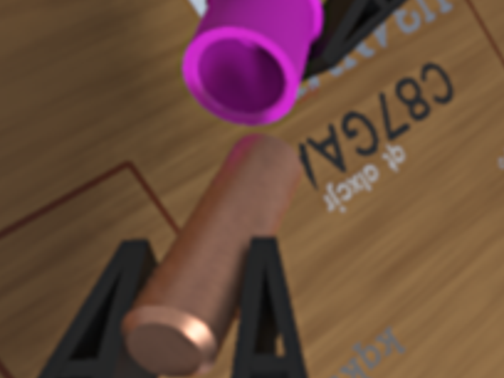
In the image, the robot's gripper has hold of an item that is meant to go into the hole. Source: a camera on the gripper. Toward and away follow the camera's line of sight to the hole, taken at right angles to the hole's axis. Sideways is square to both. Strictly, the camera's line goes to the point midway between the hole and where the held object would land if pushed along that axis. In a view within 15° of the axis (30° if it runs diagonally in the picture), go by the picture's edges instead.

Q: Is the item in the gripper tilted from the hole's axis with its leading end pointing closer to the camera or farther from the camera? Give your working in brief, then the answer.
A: If it were straight, the item would be seen about 40° from end-on
It's seen about 35° from end-on
Its rear end leans 40 - 35 = 5° closer to the camera, so its leading end points farther from the camera
=> farther
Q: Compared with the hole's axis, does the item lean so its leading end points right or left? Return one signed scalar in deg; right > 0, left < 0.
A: 8
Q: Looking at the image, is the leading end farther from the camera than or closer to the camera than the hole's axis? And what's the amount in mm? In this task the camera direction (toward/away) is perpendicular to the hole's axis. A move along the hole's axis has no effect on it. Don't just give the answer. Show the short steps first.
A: Leading end at x=268, y=162, hole at x=240, y=78
Gap along the axis ≈ 20.3 mm
Pushed straight in, it lands at x=285, y=98
Its miss has a component of 3.6 px farther from the camera
Scale that way ≈ 4.18 px/mm
Offset = 3.6 / 4.18 = 0.9 mm
=> farther, 0.9 mm
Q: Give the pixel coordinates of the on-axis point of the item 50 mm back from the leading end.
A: x=165, y=349
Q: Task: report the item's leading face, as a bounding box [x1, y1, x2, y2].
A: [240, 137, 295, 186]
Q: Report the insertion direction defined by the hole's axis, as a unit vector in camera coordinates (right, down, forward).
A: [0.02, -0.73, 0.69]
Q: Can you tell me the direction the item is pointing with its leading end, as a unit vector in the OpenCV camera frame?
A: [0.11, -0.62, 0.78]
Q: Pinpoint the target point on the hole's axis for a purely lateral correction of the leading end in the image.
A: x=219, y=142
